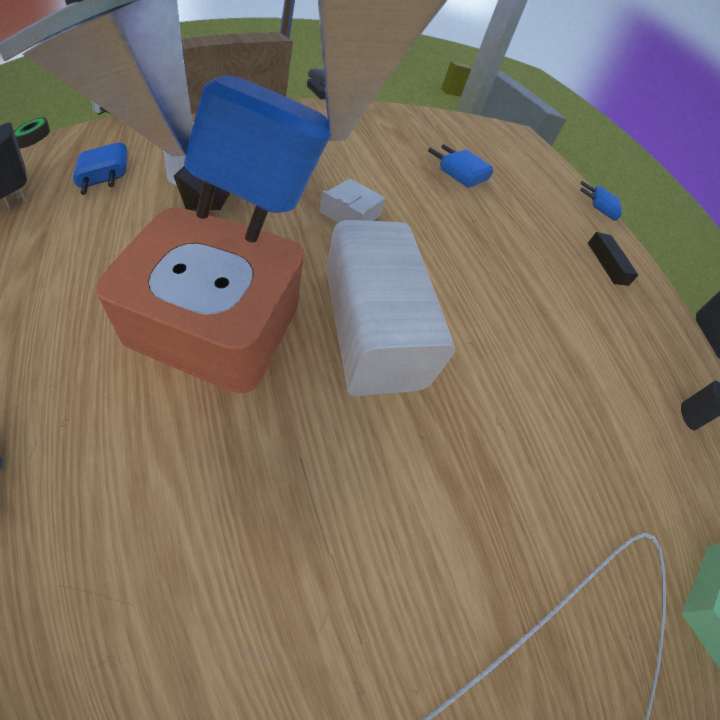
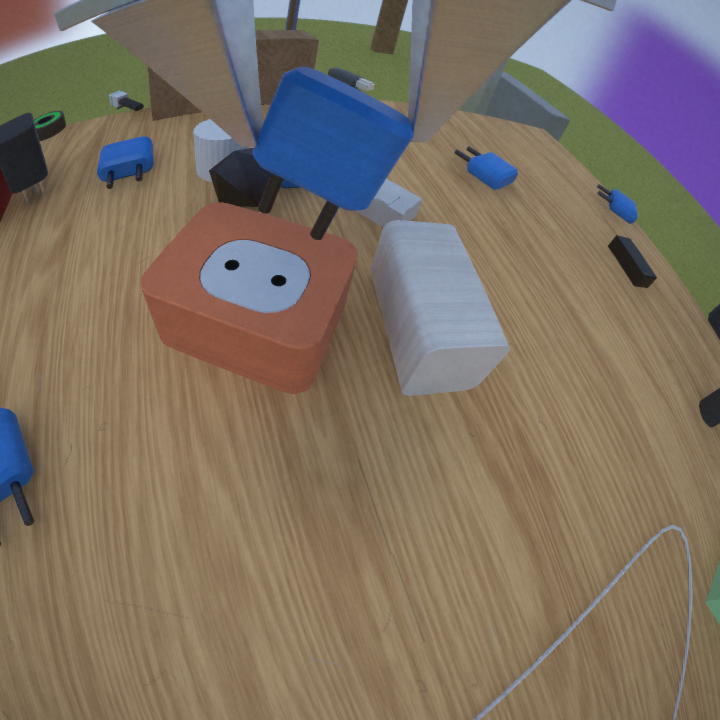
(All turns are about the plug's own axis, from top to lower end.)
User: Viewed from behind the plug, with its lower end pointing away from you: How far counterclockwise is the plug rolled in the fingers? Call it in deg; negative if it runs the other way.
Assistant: -13

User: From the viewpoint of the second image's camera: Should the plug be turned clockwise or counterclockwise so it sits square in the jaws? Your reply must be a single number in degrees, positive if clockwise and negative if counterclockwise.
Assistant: -13

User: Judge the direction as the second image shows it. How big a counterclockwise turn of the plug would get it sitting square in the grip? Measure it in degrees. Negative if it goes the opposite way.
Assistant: 13

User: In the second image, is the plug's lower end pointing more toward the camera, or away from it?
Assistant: Away
